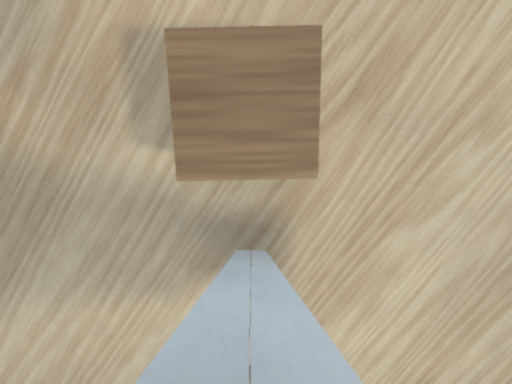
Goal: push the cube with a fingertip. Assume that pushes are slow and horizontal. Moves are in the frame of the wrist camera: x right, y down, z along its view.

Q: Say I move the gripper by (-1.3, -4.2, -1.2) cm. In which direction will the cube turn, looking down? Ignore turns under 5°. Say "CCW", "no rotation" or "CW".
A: CW
